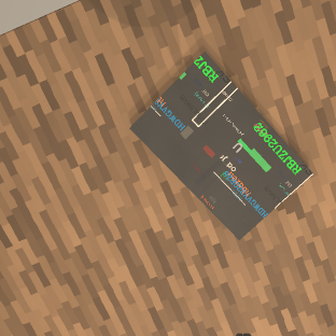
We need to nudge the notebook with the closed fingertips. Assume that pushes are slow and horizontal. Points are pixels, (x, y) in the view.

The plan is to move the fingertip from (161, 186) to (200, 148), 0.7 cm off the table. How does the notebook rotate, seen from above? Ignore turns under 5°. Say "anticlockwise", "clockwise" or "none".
clockwise
